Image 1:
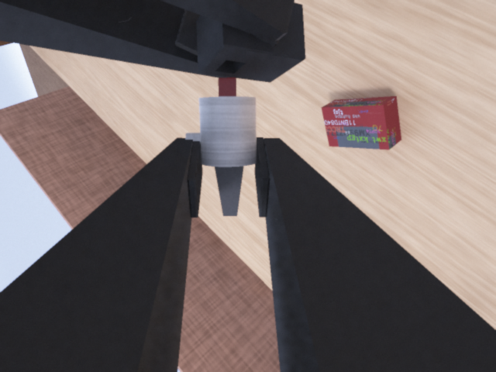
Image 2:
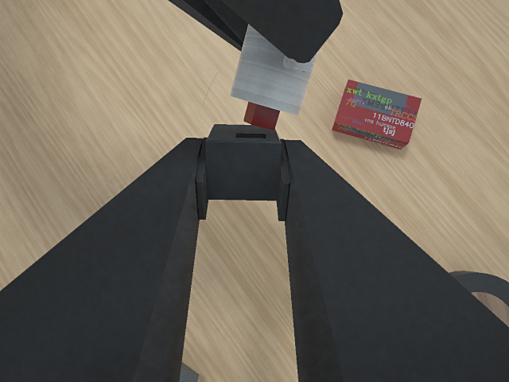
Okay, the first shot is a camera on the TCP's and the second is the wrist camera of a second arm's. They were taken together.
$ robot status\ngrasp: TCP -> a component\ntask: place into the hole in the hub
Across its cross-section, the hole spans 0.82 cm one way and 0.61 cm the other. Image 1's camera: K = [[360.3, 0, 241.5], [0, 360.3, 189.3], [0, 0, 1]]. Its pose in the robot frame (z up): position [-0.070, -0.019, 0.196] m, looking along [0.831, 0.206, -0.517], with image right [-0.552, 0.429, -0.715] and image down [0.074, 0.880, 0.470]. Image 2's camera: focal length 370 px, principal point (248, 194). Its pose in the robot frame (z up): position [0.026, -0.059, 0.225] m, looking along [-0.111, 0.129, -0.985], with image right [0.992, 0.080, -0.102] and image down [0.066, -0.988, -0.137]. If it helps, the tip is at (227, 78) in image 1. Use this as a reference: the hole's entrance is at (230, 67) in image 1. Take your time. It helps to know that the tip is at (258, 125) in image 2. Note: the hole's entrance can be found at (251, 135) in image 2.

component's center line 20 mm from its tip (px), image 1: (228, 147)
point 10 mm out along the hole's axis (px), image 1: (231, 101)
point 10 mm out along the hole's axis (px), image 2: (252, 97)
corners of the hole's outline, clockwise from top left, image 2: (236, 133), (265, 133), (266, 138), (235, 137)
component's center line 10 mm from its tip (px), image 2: (269, 88)
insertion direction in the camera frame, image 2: [-0.02, 0.94, 0.35]
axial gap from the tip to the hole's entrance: 2.7 mm
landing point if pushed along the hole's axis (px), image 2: (258, 136)
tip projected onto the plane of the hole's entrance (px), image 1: (226, 69)

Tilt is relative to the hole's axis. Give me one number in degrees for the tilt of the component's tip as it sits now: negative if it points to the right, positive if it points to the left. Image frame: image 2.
+14°

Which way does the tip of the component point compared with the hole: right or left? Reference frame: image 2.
Left

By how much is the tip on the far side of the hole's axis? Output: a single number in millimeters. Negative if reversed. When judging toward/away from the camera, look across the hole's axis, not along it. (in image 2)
-0.2

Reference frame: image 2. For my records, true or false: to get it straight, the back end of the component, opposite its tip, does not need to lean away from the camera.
True

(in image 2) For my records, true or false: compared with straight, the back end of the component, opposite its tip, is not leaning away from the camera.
False

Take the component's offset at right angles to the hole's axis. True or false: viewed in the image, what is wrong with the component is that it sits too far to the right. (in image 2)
True

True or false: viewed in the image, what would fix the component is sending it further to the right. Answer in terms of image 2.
False

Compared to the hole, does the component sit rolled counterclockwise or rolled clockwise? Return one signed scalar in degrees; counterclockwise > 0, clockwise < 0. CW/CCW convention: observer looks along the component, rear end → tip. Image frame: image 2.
24

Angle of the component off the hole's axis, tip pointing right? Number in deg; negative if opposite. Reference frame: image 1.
1

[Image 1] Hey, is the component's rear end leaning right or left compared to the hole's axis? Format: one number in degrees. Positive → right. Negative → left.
-1
